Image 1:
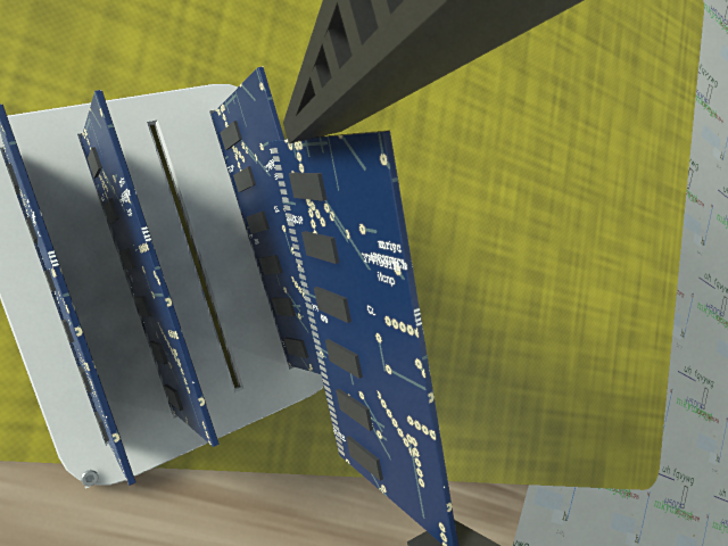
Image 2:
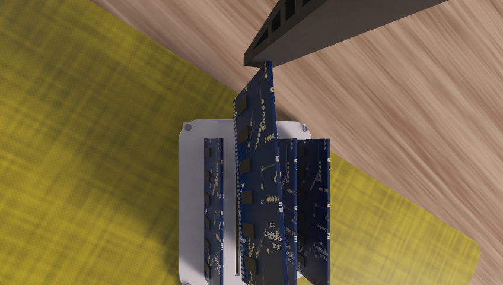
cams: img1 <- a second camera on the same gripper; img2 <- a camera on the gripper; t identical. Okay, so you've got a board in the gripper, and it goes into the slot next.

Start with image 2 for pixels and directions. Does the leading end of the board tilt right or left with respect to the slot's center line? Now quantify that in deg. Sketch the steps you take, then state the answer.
Leading end at (238, 186)
50 mm back along its center line: (278, 177)
If it were straight, that would be at (276, 205)
The difference has a component of 2.5 px right
At about 2.66 px/mm, that's 2.5 / 2.66 = 0.9 mm
Its back end leans asin(0.9 / 50) = 1° that way, so its leading end points left
Answer: Left, 1 degree
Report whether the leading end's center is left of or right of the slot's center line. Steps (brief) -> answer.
Leading end at (238, 186), slot at (237, 206)
Gap along the axis ≈ 47.7 mm
Pushed straight in, it lands at (219, 176)
Its miss has a component of 18.7 px left
Scale that way ≈ 1.51 px/mm
Offset = 18.7 / 1.51 = 12.4 mm
Answer: Left
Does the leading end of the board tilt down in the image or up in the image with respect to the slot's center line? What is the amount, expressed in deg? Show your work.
Leading end at (238, 186)
50 mm back along its center line: (278, 177)
If it were straight, that would be at (276, 205)
The difference has a component of 27.0 px up in the image
At about 2.87 px/mm, that's 27.0 / 2.87 = 9.4 mm
Its back end leans asin(9.4 / 50) = 11° that way, so its leading end points down in the image
Answer: Down, 11 degrees
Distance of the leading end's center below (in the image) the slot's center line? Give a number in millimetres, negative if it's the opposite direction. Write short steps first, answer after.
Leading end at (238, 186), slot at (237, 206)
Gap along the axis ≈ 47.7 mm
Pushed straight in, it lands at (219, 176)
Its miss has a component of 31.0 px up in the image
Scale that way ≈ 1.55 px/mm
Offset = 31.0 / 1.55 = 20.0 mm
Answer: -20.0
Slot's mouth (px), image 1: (197, 259)
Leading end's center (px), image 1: (309, 310)
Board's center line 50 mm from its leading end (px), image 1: (424, 364)
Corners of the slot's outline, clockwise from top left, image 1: (151, 129), (157, 128), (239, 382), (234, 384)
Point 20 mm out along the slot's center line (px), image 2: (246, 213)
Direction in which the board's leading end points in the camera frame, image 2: [-0.31, 0.19, 0.93]
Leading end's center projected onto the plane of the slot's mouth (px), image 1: (251, 306)
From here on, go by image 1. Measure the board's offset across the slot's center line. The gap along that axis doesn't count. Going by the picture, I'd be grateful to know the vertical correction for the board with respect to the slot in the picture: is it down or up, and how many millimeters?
Up, 16.3 mm
